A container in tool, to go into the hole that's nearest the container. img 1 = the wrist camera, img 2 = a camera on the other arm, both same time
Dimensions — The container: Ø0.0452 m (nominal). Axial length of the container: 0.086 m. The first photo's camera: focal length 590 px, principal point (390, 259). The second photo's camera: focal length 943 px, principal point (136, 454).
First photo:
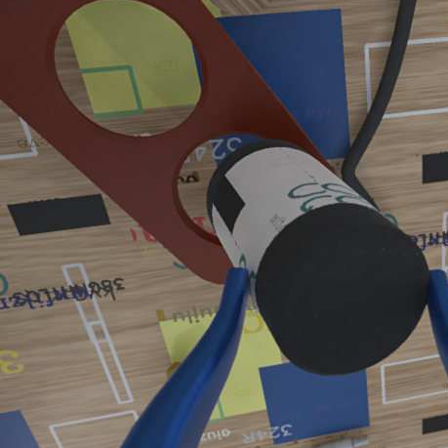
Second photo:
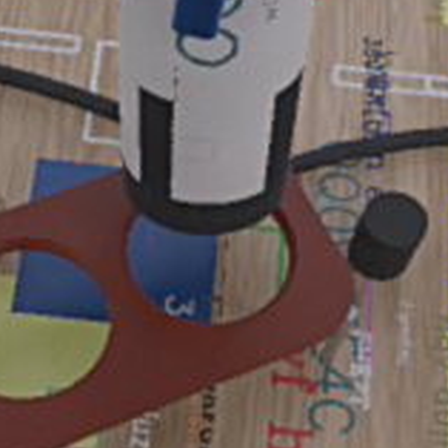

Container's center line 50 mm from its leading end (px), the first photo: (312, 251)
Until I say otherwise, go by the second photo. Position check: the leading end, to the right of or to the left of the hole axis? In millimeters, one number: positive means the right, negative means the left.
-4.7
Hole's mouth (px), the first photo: (240, 193)
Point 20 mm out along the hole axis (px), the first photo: (241, 216)
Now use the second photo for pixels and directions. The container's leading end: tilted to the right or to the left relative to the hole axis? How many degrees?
Right, 5°
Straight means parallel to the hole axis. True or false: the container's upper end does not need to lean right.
false
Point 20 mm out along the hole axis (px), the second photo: (217, 205)
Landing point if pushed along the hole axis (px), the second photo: (198, 215)
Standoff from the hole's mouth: 14.9 mm
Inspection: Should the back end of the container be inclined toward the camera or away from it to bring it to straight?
The back end should be inclined 13° toward the camera.
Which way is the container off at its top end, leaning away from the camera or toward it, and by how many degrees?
Away from the camera, 13°
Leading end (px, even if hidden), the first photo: (267, 197)
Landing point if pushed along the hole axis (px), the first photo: (265, 180)
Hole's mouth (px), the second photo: (209, 247)
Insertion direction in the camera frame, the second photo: [-0.04, 0.35, 0.94]
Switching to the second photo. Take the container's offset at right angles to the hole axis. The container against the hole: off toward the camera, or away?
away
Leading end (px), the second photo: (203, 184)
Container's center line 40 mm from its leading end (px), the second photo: (211, 52)
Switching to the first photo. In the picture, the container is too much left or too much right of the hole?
Too much right
